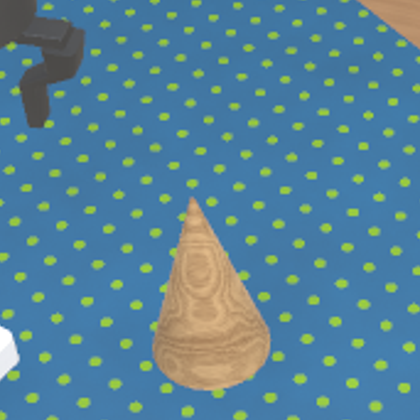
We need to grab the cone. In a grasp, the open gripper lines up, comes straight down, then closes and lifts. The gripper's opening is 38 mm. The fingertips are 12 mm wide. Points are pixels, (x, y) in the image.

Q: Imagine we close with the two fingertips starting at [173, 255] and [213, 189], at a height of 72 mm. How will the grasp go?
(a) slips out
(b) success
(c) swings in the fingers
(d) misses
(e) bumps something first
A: b
